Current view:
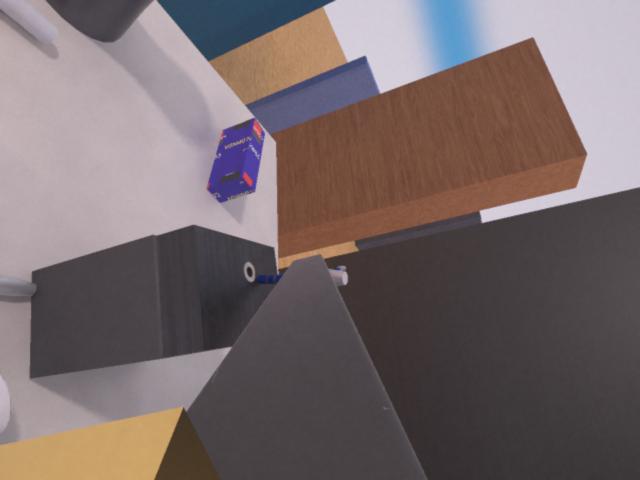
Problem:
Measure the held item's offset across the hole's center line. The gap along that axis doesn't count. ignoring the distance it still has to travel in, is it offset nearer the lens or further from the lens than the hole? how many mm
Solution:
further from the lens, 5 mm

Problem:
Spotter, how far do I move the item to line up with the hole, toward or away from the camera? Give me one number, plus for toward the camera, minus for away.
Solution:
+5 mm

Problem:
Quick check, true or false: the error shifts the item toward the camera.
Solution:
False

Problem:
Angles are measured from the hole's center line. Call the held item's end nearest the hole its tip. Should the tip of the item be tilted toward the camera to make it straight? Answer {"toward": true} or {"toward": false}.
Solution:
{"toward": true}

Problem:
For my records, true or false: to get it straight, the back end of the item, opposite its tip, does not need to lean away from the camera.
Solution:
False

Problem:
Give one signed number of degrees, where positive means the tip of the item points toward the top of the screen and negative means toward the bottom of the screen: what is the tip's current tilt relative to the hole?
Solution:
9

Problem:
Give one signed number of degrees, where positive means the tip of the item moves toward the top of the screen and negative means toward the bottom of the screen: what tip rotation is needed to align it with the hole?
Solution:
-9

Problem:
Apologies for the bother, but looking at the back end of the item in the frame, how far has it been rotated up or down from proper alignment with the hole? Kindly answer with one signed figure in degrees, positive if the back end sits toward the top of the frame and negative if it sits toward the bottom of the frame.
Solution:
-9°

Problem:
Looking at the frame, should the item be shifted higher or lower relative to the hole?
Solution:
Higher

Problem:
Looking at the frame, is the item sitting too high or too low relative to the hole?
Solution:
Too low

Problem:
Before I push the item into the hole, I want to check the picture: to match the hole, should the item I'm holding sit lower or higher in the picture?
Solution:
higher
